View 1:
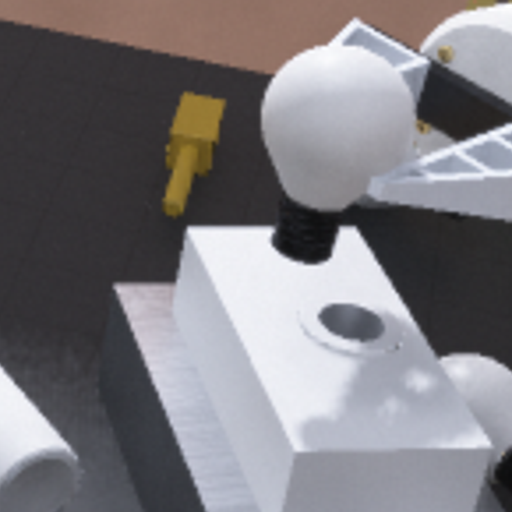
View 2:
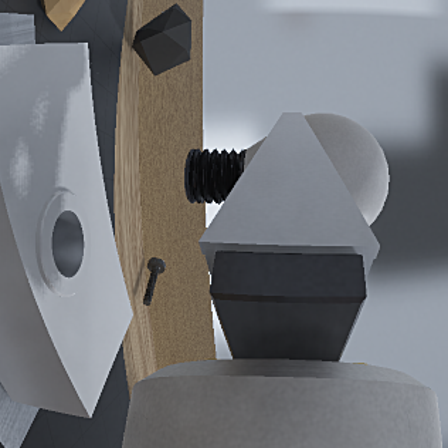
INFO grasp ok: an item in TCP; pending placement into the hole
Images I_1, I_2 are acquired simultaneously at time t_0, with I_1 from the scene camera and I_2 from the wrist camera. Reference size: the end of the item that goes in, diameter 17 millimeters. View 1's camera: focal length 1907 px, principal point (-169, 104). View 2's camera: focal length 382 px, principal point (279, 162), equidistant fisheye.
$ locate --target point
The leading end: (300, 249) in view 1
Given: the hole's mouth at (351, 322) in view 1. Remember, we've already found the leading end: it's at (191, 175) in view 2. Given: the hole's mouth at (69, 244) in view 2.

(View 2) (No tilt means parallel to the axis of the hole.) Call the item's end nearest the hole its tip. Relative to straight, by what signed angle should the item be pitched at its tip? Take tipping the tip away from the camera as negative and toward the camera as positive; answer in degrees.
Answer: +3°
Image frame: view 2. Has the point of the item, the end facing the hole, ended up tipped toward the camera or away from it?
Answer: Away from it
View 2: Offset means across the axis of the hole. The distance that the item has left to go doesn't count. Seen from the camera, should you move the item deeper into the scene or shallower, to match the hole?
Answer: Shallower
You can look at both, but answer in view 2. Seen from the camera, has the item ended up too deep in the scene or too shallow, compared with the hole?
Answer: Too deep
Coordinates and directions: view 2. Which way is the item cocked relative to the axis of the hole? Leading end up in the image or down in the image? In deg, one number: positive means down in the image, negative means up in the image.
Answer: -4
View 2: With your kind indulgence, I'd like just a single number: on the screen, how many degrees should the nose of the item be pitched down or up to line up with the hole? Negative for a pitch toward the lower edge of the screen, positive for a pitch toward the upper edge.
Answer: -4°
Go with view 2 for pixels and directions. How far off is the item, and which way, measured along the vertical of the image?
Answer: 19.1 mm toward the top
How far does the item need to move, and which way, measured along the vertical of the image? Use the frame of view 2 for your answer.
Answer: 19.1 mm toward the bottom
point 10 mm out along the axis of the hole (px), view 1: (358, 292)
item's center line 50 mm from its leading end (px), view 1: (348, 82)
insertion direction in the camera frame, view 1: [-0.06, 0.87, 0.49]
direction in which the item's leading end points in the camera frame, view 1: [-0.13, 0.88, 0.45]
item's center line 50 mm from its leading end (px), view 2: (359, 179)
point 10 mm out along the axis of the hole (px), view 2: (100, 245)
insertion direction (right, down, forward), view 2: [-1.00, 0.03, -0.03]
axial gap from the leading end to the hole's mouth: 31.7 mm
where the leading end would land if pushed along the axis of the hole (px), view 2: (95, 178)
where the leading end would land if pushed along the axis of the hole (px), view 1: (279, 345)
